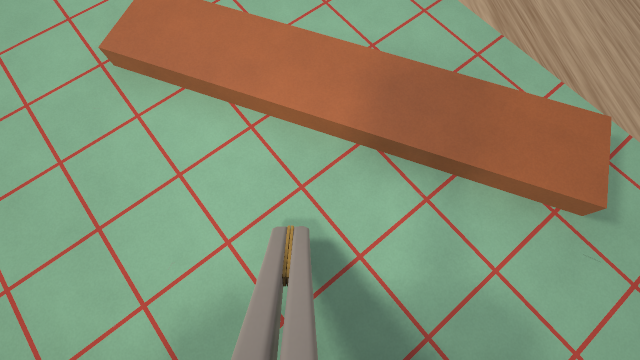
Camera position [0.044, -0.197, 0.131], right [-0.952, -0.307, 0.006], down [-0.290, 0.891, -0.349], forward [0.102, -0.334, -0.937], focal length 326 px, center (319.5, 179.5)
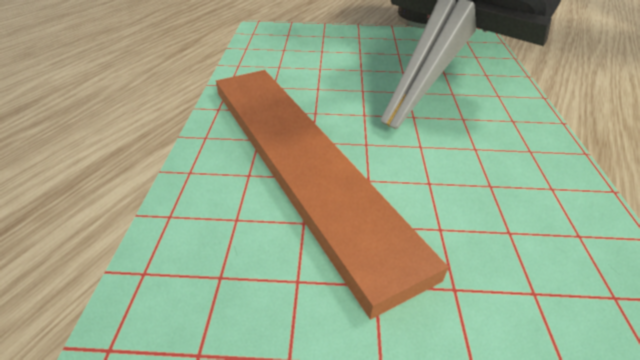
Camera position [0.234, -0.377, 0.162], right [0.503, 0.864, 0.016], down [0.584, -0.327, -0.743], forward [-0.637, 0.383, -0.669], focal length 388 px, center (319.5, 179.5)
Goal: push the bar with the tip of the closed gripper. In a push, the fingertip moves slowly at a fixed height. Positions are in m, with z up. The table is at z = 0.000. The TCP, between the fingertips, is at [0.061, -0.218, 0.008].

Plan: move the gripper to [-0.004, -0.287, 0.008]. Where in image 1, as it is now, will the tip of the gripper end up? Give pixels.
[486, 125]

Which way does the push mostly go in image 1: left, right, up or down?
right

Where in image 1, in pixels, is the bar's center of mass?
[343, 89]

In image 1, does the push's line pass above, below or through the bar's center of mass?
Below it

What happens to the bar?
It slides, and turns counterclockwise by about 10° (seen from above).
